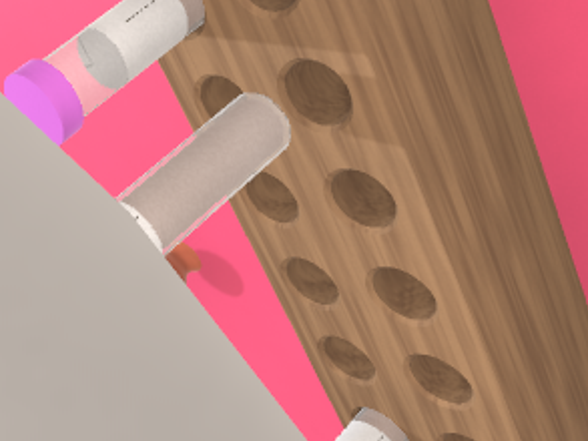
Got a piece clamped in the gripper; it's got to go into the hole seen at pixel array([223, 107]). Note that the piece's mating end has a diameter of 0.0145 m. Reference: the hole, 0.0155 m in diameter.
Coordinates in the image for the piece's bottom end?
(264, 120)
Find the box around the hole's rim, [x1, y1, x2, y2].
[197, 78, 250, 135]
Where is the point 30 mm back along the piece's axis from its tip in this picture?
(165, 205)
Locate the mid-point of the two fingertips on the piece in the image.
(52, 295)
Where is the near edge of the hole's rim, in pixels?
(239, 92)
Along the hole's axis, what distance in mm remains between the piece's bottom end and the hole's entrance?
10 mm
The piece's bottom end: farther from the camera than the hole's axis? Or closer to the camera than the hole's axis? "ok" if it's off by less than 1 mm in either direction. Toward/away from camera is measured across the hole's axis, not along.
Closer
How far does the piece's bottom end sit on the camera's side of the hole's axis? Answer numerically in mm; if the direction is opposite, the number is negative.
20
